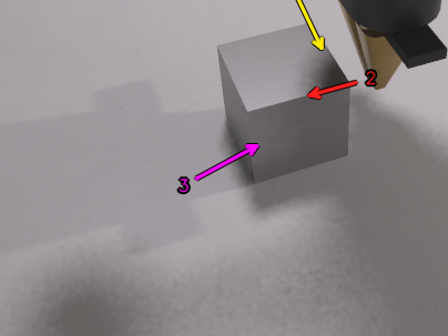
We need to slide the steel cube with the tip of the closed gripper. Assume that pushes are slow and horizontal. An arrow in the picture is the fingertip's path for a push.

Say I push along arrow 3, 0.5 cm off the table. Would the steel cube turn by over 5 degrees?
No.
